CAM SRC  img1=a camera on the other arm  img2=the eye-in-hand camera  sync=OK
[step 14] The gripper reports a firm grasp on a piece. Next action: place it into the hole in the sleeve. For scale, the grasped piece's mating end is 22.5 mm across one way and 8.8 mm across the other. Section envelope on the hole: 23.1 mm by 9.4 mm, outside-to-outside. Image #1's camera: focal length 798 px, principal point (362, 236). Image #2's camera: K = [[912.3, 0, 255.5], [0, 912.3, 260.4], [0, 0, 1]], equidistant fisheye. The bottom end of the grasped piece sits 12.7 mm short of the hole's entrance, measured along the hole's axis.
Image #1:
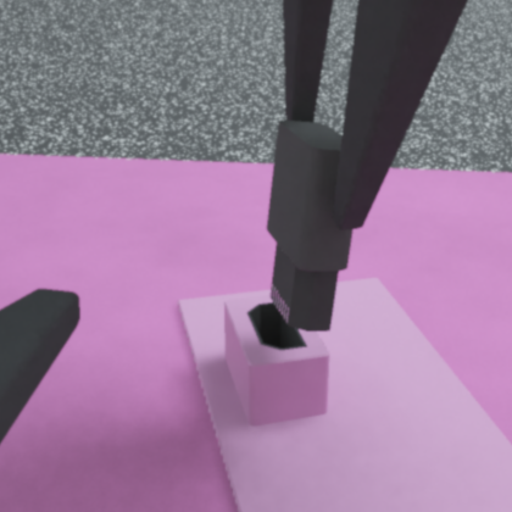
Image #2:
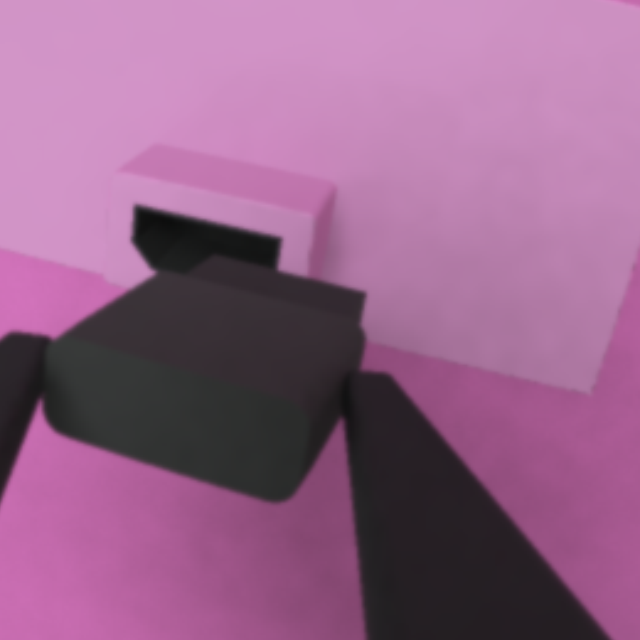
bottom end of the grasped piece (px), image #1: (296, 311)
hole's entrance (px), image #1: (274, 325)
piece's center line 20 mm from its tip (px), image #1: (307, 229)
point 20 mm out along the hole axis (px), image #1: (274, 254)
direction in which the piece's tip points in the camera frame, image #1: [-0.14, 0.94, 0.30]
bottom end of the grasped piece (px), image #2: (284, 301)
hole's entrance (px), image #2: (203, 251)
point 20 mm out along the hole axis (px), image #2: (157, 303)
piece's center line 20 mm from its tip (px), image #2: (238, 348)
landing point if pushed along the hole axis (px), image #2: (304, 267)
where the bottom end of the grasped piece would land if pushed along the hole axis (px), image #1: (295, 357)
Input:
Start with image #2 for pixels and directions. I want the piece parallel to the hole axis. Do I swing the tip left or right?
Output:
left
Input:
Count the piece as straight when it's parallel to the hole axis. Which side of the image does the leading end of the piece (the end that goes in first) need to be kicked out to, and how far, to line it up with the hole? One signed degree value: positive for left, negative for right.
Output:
3°
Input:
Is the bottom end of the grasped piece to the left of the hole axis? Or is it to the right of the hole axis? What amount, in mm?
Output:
16.3 mm right
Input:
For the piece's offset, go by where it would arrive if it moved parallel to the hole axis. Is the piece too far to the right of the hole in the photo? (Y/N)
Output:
Y
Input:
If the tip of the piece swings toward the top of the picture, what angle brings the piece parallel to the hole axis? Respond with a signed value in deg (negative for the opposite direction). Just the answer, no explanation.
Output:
7
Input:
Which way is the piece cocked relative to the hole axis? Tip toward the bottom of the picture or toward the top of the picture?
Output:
down
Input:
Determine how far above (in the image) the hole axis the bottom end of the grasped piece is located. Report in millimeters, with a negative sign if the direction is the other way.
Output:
-0.9
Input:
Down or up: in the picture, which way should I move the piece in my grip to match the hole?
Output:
up
